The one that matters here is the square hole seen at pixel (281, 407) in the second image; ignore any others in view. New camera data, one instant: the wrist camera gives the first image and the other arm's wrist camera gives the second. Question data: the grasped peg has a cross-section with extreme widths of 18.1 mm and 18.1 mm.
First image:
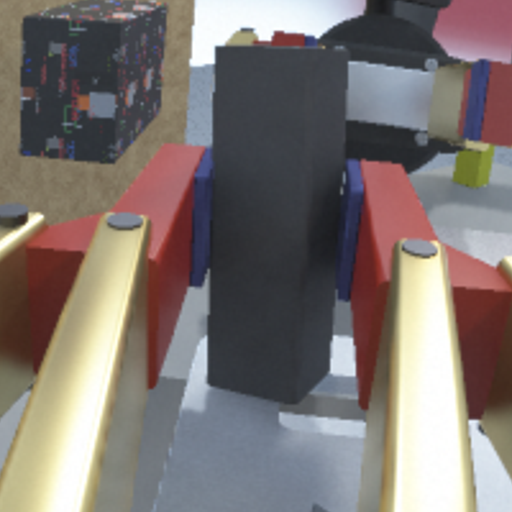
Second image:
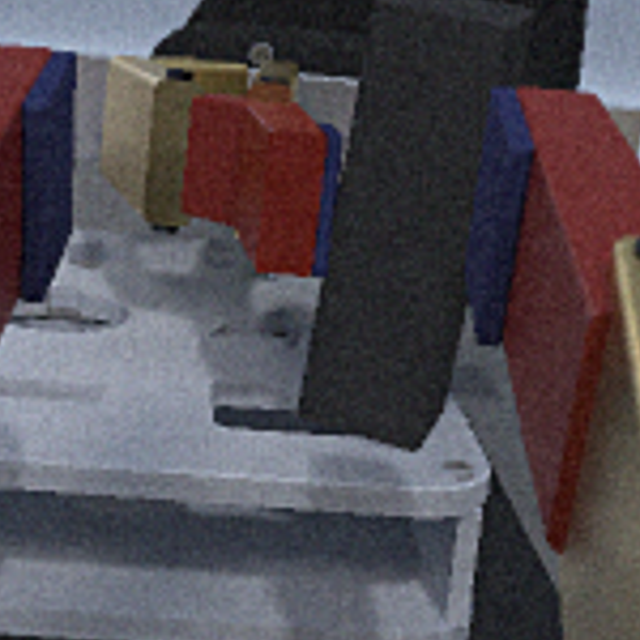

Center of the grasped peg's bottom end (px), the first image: x=269, y=377
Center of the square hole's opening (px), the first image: x=336, y=403
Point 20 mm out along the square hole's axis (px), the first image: x=353, y=304
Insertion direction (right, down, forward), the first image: [-0.08, 0.92, 0.38]
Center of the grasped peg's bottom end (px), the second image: x=371, y=410
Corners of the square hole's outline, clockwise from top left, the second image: x=210, y=379, x=344, y=389, x=359, y=437, x=213, y=427
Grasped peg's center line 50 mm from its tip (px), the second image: x=442, y=74
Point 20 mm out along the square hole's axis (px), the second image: x=294, y=276
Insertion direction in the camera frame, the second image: [-0.07, 0.97, 0.25]
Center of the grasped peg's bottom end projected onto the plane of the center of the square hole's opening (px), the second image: x=370, y=421
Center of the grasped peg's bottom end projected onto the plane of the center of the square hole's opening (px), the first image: x=268, y=385

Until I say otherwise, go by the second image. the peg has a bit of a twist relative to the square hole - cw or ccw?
cw

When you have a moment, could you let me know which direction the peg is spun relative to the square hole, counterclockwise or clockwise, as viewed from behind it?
Clockwise

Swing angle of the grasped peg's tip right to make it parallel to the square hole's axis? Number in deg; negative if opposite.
5

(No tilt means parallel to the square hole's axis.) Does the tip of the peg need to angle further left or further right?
Further right

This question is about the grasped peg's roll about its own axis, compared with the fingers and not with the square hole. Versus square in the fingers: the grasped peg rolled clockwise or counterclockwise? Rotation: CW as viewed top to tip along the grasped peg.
Clockwise

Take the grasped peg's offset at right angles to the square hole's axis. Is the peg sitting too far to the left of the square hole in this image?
No

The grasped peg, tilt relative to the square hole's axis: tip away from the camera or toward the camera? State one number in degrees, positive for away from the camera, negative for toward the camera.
6
